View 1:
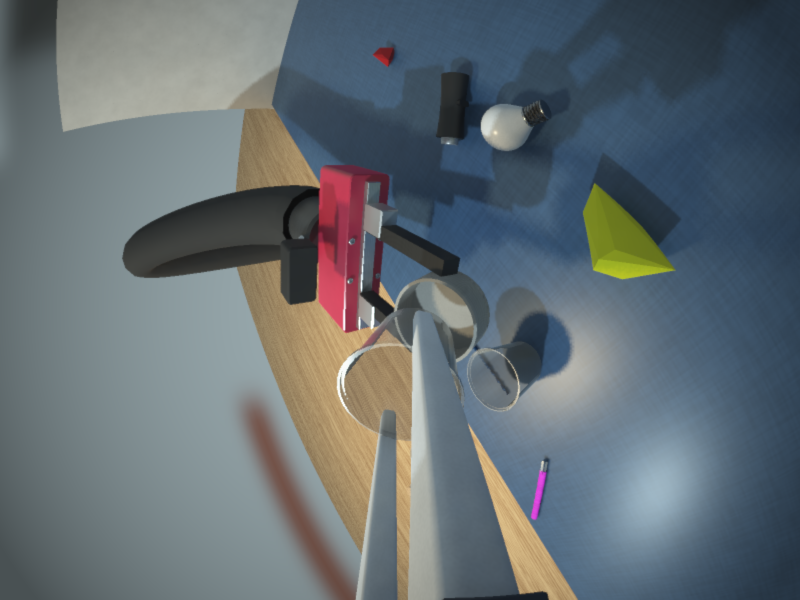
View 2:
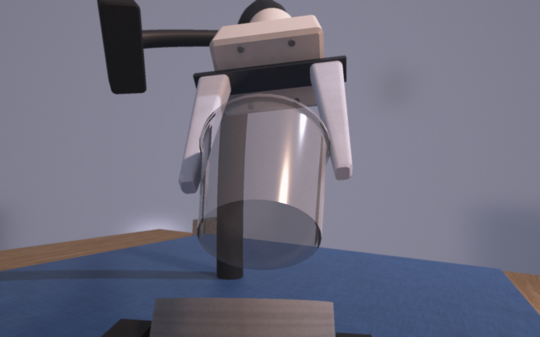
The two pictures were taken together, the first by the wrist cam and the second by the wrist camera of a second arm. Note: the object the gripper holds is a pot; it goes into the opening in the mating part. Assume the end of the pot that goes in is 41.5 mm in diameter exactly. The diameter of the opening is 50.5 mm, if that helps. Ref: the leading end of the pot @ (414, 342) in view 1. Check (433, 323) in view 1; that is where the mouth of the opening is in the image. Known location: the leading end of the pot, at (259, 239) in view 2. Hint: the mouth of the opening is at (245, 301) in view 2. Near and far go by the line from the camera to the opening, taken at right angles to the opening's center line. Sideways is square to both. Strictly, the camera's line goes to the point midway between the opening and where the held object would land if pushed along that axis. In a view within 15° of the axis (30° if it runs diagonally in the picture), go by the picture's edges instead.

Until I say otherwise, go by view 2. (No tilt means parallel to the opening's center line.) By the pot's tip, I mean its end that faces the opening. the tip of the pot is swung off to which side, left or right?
left

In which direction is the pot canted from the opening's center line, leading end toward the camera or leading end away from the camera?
toward

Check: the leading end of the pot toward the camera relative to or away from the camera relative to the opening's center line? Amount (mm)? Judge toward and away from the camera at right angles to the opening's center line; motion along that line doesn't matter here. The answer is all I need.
toward, 0.6 mm

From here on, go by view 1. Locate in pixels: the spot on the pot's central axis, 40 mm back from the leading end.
(401, 389)

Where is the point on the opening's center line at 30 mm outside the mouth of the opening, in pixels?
(406, 344)

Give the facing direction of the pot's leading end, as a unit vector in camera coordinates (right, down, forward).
[0.19, -0.45, 0.88]

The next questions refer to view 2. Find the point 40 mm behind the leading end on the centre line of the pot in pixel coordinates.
(264, 158)

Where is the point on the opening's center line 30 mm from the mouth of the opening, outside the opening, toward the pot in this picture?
(249, 209)

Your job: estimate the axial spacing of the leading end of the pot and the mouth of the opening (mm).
19.5 mm

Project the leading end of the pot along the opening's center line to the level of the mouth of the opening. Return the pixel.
(257, 301)

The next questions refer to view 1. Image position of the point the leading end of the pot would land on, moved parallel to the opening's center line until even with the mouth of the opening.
(431, 328)
